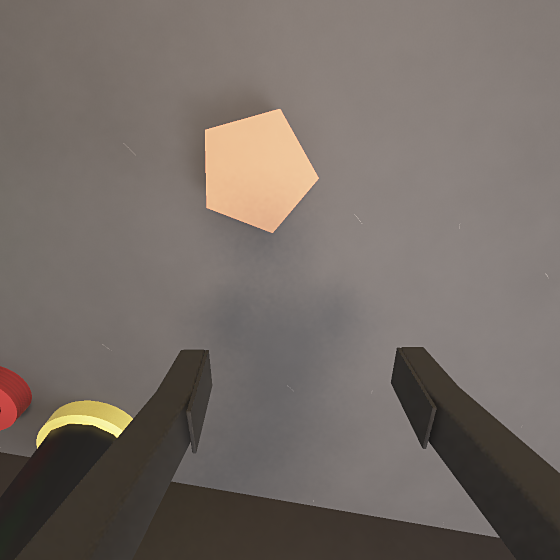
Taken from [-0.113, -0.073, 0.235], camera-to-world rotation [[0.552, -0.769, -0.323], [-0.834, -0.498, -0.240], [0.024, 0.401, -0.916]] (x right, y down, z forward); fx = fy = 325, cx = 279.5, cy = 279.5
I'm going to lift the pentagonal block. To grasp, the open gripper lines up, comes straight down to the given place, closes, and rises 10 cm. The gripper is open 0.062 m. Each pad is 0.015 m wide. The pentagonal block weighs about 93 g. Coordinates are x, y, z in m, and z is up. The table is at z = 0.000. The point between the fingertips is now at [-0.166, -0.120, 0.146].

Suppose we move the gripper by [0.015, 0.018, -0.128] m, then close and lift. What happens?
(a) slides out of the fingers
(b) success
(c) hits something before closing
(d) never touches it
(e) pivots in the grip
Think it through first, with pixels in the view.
Open fingertips: [230, 216] and [323, 215]
Their height above the table: 0.018 m
Way in: a finger hits the pentagonal block at [227, 215].
Answer: c
